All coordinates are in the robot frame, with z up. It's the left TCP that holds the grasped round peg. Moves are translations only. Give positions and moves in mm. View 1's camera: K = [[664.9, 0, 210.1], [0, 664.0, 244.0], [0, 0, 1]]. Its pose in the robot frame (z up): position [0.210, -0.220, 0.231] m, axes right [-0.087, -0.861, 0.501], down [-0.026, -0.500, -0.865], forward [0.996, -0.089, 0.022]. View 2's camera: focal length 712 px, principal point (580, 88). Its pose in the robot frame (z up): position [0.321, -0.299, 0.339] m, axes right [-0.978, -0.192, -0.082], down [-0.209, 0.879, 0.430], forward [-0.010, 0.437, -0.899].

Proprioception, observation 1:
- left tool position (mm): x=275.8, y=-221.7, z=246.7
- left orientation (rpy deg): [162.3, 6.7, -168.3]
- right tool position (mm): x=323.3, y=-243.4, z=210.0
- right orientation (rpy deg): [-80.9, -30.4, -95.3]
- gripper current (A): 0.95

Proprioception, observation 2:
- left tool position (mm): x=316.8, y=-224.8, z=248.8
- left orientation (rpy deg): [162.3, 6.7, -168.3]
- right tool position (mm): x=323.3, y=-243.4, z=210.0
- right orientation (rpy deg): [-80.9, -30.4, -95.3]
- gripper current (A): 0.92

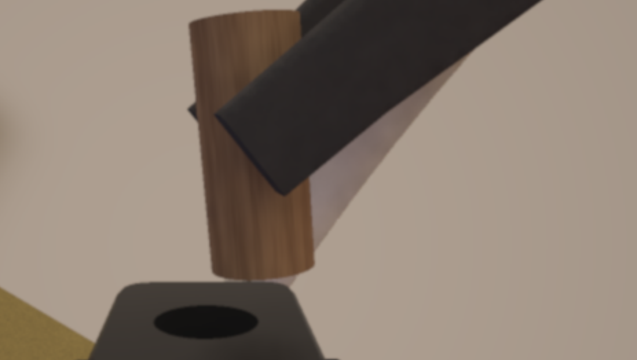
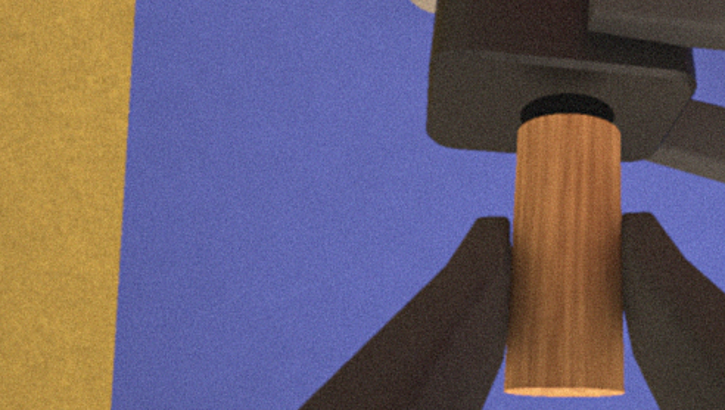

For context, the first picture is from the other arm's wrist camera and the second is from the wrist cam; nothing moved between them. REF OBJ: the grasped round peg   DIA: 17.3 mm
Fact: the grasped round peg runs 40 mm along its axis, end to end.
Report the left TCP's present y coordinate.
-224.8 mm
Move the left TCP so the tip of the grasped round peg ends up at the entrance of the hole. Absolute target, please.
x=317.8, y=-221.2, z=236.1
